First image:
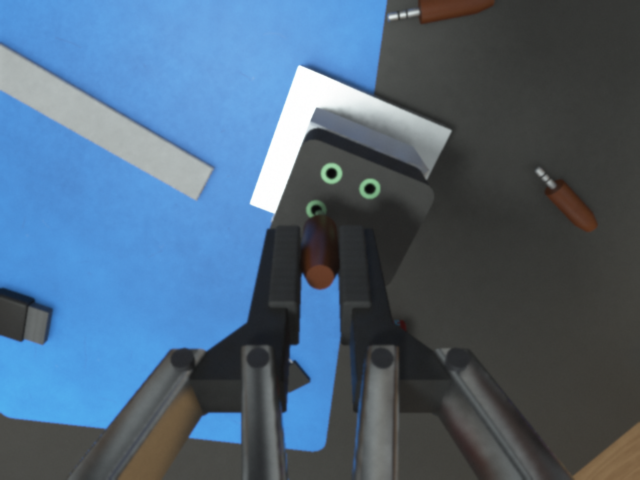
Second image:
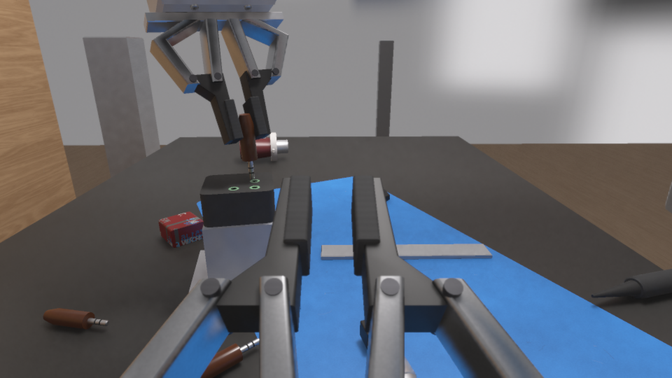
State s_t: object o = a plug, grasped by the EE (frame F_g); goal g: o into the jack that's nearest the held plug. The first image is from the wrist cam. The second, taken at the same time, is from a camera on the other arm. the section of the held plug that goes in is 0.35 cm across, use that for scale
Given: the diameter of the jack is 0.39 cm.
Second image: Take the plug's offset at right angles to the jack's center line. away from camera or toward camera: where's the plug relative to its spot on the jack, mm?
away from camera, 1 mm

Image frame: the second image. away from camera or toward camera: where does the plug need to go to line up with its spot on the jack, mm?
toward camera, 1 mm

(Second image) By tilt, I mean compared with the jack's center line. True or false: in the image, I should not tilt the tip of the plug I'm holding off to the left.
False

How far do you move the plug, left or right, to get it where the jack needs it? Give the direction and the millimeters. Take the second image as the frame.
2 mm right

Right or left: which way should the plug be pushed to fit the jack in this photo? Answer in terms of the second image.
It should be pushed to the right.
